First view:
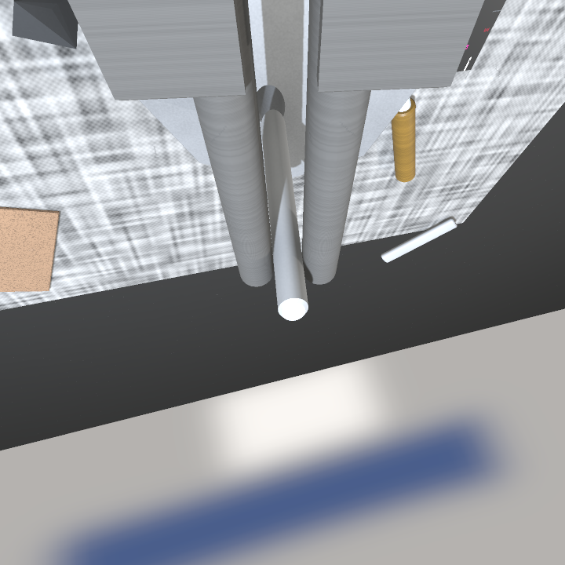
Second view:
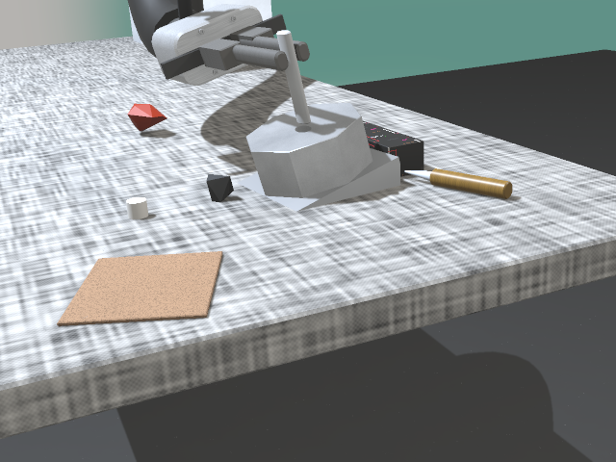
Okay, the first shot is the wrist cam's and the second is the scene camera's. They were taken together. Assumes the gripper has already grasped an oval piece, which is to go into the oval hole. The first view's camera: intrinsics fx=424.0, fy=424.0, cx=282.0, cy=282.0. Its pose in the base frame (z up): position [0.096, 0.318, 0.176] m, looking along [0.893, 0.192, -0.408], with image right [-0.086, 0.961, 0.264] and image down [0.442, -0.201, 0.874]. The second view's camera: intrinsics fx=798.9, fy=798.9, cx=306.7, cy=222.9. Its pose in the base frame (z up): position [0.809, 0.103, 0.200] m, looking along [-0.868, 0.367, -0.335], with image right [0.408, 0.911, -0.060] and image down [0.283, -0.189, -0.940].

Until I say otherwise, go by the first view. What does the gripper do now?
Tilt the oval piece's back end 4° to the left, pivoting on its leading end. Move the oval piece 1 mm to the left and 3 mm toward the viewer. Then guide it straight in.
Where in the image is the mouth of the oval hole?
(269, 106)
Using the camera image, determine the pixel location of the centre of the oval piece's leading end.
(273, 125)
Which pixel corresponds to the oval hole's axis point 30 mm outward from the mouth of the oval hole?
(270, 170)
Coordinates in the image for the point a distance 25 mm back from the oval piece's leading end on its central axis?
(278, 178)
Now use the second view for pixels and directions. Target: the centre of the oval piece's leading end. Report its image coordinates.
(304, 122)
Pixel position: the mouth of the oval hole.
(303, 129)
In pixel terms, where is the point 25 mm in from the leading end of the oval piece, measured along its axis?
(297, 93)
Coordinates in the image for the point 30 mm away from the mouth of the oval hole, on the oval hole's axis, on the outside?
(293, 95)
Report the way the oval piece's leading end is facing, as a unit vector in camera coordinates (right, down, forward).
[0.22, 0.89, 0.40]
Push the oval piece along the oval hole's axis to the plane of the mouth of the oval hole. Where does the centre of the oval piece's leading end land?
(306, 129)
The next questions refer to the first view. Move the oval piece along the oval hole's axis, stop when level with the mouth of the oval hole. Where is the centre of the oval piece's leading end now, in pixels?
(272, 113)
